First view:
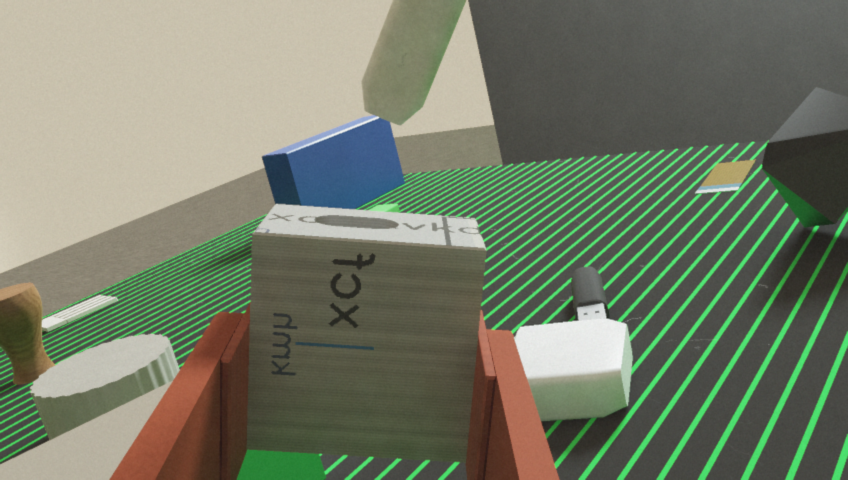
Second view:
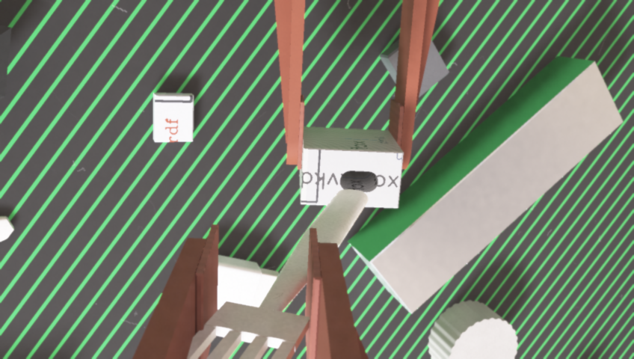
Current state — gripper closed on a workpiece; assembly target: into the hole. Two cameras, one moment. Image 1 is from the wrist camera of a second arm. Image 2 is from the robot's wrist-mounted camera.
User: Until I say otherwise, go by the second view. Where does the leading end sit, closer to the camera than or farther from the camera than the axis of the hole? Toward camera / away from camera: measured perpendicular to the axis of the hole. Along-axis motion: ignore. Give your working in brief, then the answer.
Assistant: The second view: leading end at (355, 193), hole at (359, 181)
The first view: leading end at (382, 117), hole at (356, 221)
Let g be the gap along the axis, d the offset away from the second view's camera, and s the offset to the right in the second view
s ≈ -2.6 mm
In the second view it looks 3.4 mm out along the axis: 0.31 g + 0.95 d + 0.02 s = 3.4
In the first view it looks 16.7 mm out along the axis: 0.97 g + 0.22 d - 0.07 s = 16.7
Solving: g = 17.5 mm, d = -2.1 mm
So: closer
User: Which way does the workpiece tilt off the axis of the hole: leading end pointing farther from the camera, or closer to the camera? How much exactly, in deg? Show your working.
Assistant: Leading end at (355, 193)
50 mm back along its center line: (313, 251)
If it were straight, that would be at (374, 256)
The difference has a component of 19.6 px closer to the camera
At about 3.6 px/mm, that's 19.6 / 3.6 = 5.4 mm
Its tail end leans asin(5.4 / 50) = 6° that way, so its leading end points farther from the camera
So: 6° farther
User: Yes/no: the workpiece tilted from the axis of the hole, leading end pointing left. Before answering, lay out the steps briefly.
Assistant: Leading end at (355, 193)
50 mm back along its center line: (313, 251)
If it were straight, that would be at (374, 256)
The difference has a component of 56.9 px left
At about 3.91 px/mm, that's 56.9 / 3.91 = 14.6 mm
Its tail end leans asin(14.6 / 50) = 17° that way, so its leading end points right
So: no
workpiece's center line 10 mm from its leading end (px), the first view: (406, 58)
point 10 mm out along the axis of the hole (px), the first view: (360, 161)
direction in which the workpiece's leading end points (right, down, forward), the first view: [-0.38, 0.90, 0.22]
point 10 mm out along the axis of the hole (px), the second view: (362, 190)
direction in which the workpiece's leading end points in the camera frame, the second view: [0.27, -0.27, 0.92]
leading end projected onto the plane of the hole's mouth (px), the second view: (350, 178)
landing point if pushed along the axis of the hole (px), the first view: (375, 224)
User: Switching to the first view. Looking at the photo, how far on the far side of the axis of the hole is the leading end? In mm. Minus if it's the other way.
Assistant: -1.1
